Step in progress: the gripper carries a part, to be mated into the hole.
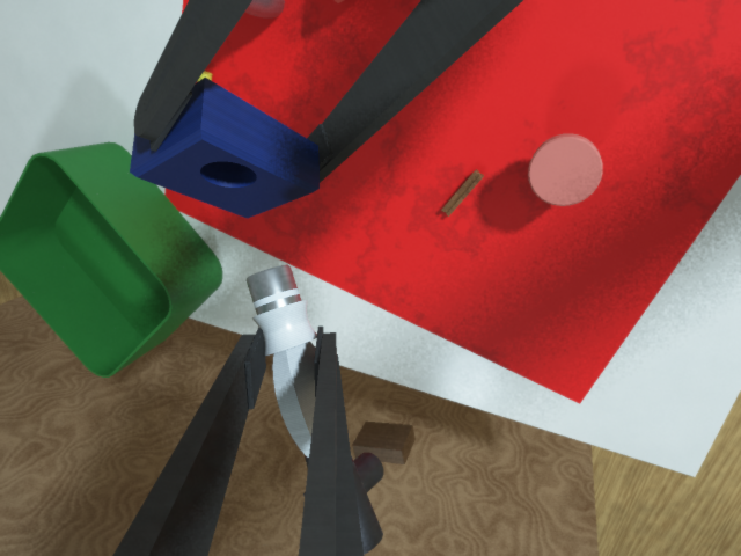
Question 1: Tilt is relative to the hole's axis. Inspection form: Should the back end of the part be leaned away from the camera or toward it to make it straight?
The back end should be leaned 7.5° toward the camera.
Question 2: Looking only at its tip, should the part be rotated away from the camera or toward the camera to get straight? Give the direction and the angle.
Away from the camera, 7.5°
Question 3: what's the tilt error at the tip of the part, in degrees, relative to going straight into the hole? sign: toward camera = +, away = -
+7.5°
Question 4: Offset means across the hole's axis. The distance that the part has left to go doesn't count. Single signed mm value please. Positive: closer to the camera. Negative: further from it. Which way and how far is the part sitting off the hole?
-10
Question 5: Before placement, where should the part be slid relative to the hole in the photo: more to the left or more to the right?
It should be slid more to the left.
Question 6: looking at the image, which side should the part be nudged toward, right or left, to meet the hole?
left
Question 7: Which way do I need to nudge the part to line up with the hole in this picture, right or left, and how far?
Left, 12 mm
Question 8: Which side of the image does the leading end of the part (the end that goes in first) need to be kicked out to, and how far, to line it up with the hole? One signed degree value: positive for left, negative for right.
-19.7°
